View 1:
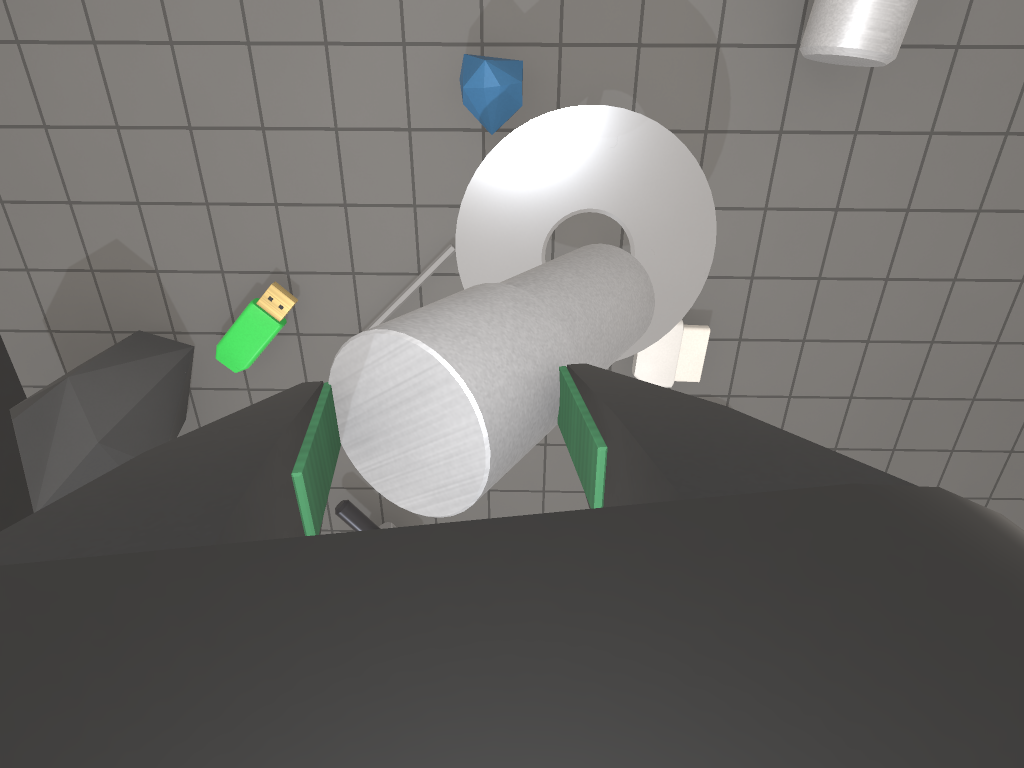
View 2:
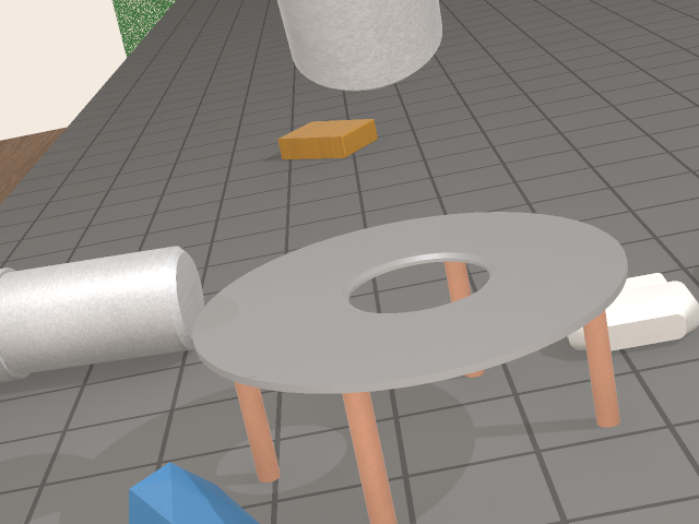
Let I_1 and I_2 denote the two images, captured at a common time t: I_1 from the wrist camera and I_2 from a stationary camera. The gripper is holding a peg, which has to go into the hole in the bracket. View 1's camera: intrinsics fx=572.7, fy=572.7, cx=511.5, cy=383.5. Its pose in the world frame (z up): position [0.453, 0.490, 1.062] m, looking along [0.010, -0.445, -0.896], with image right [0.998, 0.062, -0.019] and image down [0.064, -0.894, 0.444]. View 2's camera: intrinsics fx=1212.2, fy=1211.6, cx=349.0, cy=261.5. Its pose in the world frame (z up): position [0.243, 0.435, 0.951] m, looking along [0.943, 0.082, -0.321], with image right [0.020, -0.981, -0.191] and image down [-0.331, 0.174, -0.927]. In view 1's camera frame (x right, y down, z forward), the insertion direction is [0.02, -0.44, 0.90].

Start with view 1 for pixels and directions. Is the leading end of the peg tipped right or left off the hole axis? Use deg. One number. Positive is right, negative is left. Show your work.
Leading end at (603, 297)
50 mm back along its center line: (509, 358)
If it were straight, that would be at (636, 378)
The difference has a component of 124.2 px left
At about 5.1 px/mm, that's 124.2 / 5.1 = 24.4 mm
Its tail end leans asin(24.4 / 50) = 29° that way, so its leading end points right
Answer: 29
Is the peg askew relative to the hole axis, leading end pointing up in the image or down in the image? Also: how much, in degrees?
Down, 1°
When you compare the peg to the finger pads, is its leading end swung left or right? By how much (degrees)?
Right, 38°
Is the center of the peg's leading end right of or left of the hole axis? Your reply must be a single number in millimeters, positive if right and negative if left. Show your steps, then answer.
Leading end at (603, 297), hole at (588, 256)
Gap along the axis ≈ 49.7 mm
Pushed straight in, it lands at (585, 253)
Its miss has a component of 2.3 px left
Scale that way ≈ 2.88 px/mm
Offset = 2.3 / 2.88 = 0.8 mm
Answer: -0.8
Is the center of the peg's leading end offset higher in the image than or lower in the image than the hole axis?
Higher
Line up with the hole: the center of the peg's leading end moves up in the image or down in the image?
Down
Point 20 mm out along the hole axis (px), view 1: (594, 272)
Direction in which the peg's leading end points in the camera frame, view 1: [0.50, -0.36, 0.78]
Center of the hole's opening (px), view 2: (417, 281)
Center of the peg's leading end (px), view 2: (368, 47)
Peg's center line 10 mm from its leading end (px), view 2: (359, 5)
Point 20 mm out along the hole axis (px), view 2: (400, 190)
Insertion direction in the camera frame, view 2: [0.19, 0.93, 0.32]
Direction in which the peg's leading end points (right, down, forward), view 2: [0.17, 0.65, 0.74]
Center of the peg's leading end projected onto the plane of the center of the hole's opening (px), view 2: (413, 283)
